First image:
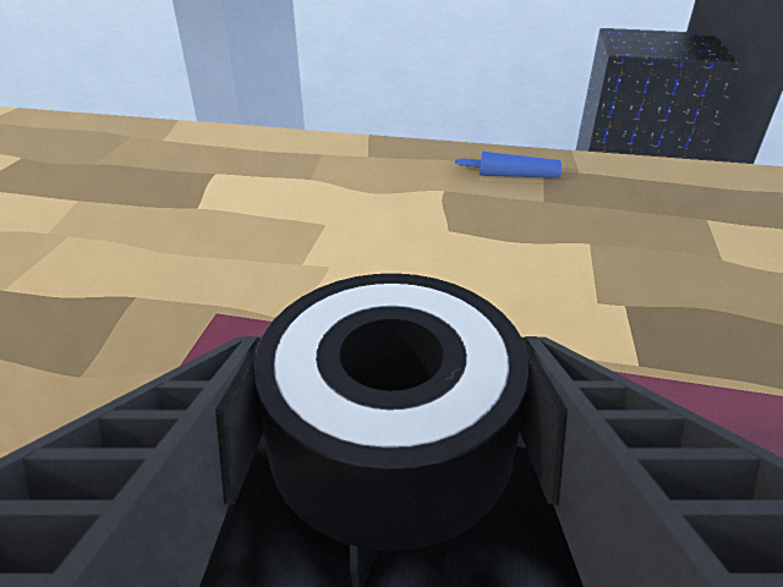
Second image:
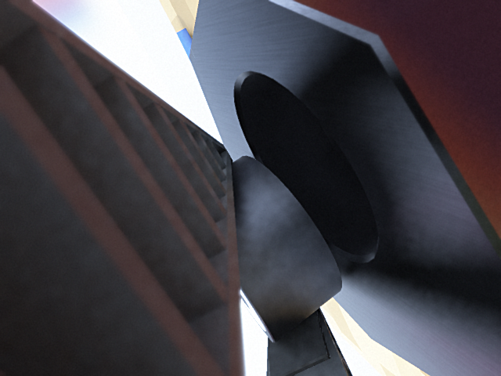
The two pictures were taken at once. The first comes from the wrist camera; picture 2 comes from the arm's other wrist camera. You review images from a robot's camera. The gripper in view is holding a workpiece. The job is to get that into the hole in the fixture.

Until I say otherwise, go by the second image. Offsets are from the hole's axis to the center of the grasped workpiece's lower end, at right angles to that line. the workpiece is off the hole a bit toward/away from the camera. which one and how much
away, 26.4 mm

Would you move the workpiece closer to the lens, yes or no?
Yes

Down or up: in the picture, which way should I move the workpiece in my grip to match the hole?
up
